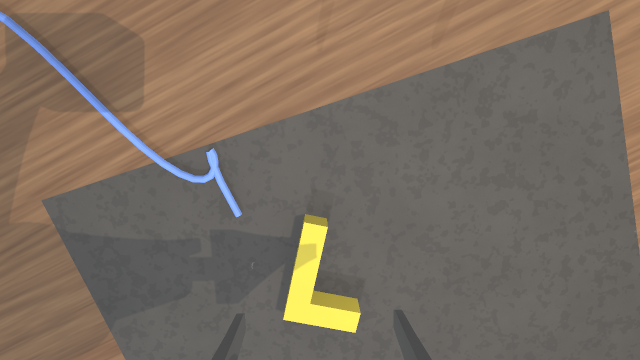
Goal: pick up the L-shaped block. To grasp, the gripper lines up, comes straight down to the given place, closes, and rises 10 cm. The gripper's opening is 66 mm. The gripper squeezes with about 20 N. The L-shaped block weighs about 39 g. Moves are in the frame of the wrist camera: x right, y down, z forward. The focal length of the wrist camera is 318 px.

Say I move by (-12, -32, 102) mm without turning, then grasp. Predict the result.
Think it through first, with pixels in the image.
Open fingertips: (261, 220) and (347, 218)
Their height above the table: 8 mm
Way in: clear.
The fingers overlap it by 11 mm from their tips.
Width at the pads: 17 mm
Once gripped, the pads press on it head-on.
Weight: about 39 g
Center of mass: (314, 282), 51 mm horizontally from the middle of where it's gripped
The pads can hold that.
Answer: It's held firmly, and lifts cleanly.
